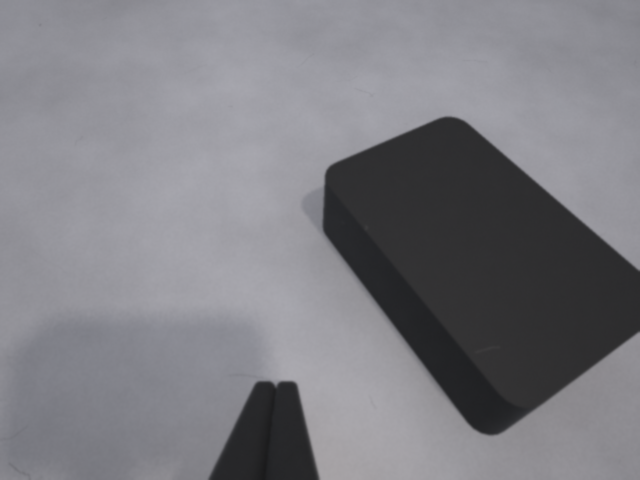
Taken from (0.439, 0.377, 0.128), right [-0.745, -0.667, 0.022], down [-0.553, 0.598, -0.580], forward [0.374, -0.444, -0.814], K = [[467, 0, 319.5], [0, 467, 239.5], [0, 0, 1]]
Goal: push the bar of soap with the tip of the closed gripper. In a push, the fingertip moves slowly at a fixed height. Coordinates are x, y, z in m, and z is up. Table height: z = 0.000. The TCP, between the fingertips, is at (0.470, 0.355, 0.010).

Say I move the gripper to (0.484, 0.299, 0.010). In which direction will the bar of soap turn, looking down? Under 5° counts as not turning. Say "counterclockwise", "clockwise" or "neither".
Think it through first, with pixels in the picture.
The push goes from (276, 393) to (370, 230).
In the picture, it goes mostly up.
The center of mass is at (467, 255). Projected to the push's height, it's at (464, 261).
The push's line passes left of the center of mass.
Pushing up, left of the center of mass, turns it clockwise.
Answer: clockwise

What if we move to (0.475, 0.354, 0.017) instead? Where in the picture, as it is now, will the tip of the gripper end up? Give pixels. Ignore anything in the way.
(263, 365)

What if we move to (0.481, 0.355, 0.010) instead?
(247, 366)

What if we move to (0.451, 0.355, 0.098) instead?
(378, 209)
